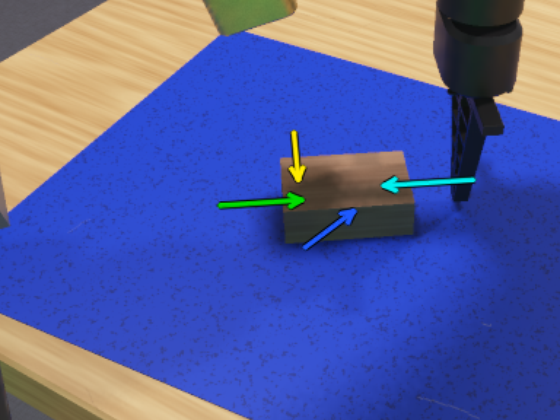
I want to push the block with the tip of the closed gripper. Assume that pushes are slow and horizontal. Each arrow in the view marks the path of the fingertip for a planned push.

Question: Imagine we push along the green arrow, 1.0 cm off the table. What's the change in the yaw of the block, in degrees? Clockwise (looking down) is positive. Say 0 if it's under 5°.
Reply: 0

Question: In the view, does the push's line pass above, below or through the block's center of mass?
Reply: Through it

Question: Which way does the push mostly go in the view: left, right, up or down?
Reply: right
